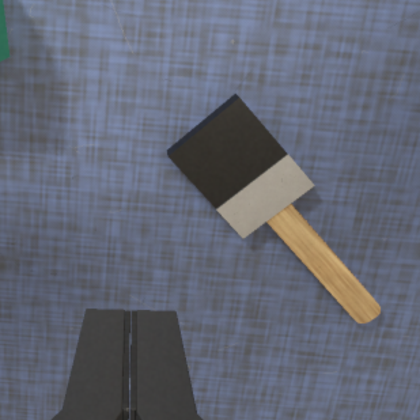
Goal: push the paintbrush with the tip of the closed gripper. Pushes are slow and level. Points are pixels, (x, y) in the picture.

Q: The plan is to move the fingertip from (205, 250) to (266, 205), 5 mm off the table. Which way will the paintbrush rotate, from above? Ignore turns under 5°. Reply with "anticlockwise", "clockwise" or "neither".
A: neither
